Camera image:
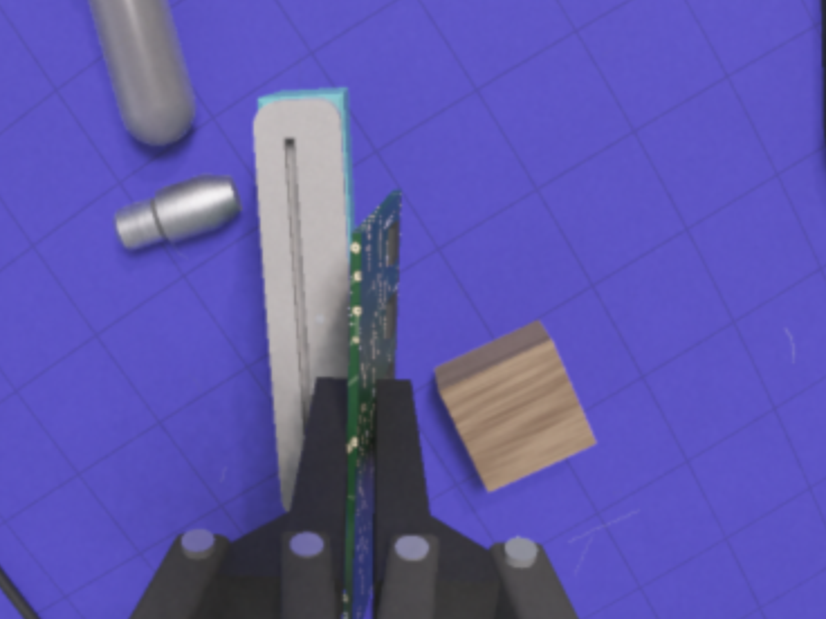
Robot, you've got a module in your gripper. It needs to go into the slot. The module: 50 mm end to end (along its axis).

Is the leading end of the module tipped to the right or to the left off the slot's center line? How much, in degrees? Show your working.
Leading end at [392, 369]
50 mm back along its center line: [351, 464]
If it were straight, that would be at [399, 464]
The difference has a component of 47.4 px to the left
At about 6.23 px/mm, that's 47.4 / 6.23 = 7.6 mm
Its tail end leans asin(7.6 / 50) = 9° that way, so its leading end points to the right
Answer: 9° right
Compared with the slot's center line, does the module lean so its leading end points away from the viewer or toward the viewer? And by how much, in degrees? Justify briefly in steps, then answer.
If it were straight, the module would be seen about 18° from end-on
It's seen about 19° from end-on
Its tail end leans 19 - 18 = 1° away from the viewer, so its leading end points toward the viewer
Answer: 1° toward
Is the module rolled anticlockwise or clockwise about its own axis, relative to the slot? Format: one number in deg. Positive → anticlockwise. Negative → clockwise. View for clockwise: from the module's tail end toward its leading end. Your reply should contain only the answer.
-4
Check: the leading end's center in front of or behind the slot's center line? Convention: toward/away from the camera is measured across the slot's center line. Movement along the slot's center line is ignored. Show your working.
Leading end at [392, 369], slot at [301, 319]
Gap along the axis ≈ 2.9 mm
Pushed straight in, it lands at [391, 365]
Its miss has a component of 38.8 px away from the viewer
Scale that way ≈ 4.59 px/mm
Offset = 38.8 / 4.59 = 8.5 mm
Answer: Behind
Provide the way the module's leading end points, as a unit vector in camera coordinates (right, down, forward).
[0.18, -0.34, 0.92]
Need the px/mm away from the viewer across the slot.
4.6
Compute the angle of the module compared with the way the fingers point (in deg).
17
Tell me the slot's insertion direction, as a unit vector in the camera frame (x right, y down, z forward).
[0.03, -0.34, 0.94]
